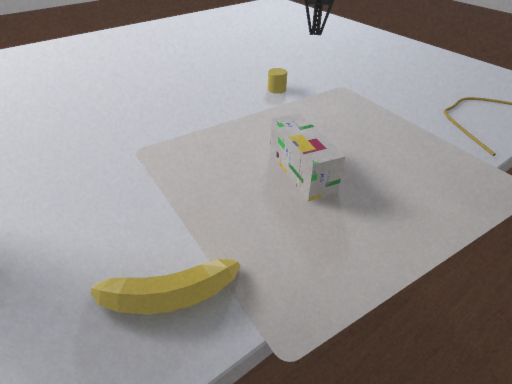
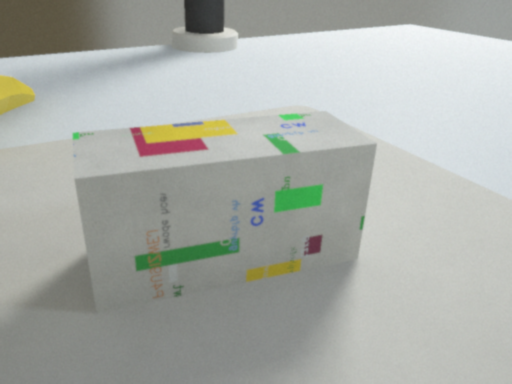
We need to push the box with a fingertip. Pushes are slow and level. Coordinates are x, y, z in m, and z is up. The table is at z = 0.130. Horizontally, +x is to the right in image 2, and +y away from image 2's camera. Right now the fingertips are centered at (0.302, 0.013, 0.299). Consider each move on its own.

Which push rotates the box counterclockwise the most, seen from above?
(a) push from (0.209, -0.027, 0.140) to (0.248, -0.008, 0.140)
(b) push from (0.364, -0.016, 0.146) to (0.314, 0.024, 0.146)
(b)

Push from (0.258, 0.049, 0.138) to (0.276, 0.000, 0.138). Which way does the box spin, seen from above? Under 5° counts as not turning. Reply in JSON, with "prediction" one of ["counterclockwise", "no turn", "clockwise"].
{"prediction": "counterclockwise"}

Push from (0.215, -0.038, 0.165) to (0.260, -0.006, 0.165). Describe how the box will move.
It slides along with almost no turn.

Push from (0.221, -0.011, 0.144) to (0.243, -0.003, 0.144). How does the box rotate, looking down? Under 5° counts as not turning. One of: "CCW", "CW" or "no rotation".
no rotation

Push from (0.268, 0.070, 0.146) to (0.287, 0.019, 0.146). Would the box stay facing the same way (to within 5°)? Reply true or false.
true

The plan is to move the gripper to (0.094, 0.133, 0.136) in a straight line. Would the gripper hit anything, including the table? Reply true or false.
true

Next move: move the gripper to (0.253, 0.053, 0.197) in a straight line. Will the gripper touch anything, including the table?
No

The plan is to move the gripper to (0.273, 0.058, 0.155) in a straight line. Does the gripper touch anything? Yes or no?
No

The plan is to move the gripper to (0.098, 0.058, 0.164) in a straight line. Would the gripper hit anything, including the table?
No
